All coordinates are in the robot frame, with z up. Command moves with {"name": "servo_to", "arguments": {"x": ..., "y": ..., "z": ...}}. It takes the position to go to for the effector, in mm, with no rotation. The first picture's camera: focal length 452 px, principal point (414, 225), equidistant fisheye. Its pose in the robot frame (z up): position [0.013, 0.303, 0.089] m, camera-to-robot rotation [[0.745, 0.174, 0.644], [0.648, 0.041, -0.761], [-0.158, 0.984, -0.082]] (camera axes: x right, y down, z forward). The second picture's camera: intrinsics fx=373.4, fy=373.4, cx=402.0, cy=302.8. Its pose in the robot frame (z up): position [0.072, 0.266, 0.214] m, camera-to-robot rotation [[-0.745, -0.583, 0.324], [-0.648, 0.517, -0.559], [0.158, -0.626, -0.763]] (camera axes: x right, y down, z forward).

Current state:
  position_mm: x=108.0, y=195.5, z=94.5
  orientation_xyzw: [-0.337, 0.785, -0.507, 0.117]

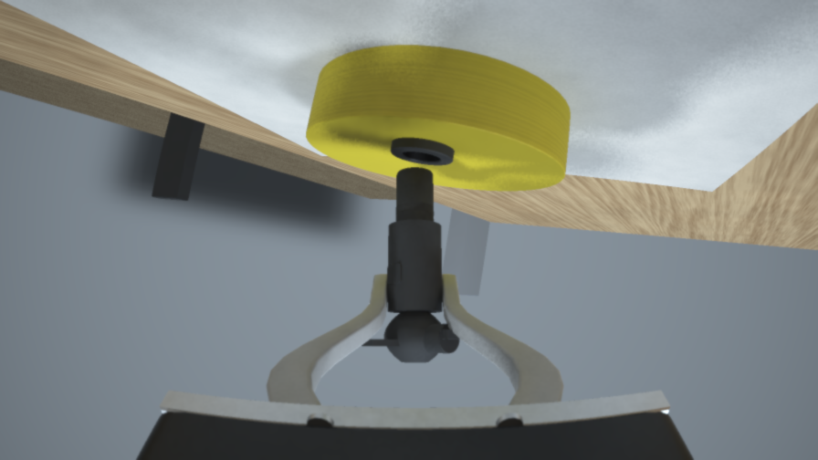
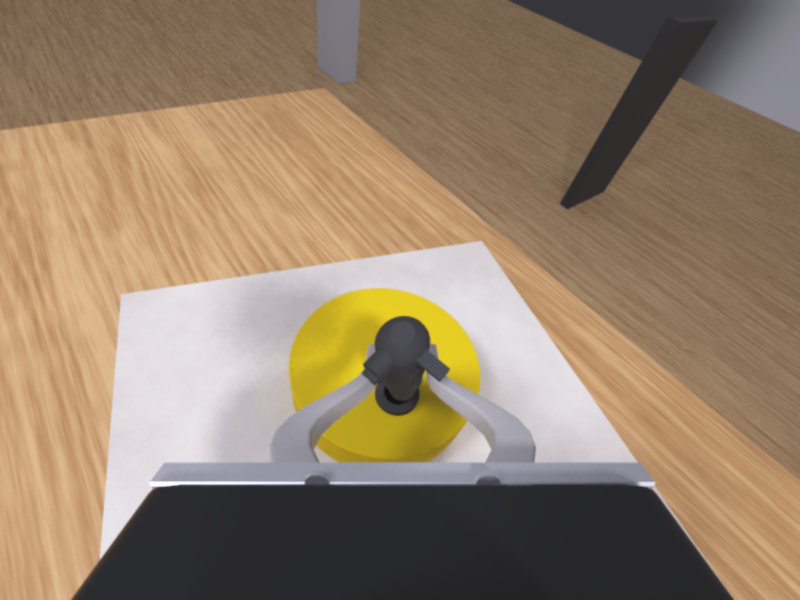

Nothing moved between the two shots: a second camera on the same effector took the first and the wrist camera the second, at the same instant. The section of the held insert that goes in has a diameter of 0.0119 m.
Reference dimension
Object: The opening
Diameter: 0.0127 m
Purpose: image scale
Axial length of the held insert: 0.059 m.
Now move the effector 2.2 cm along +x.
{"name": "servo_to", "arguments": {"x": 130.0, "y": 195.5, "z": 94.5}}
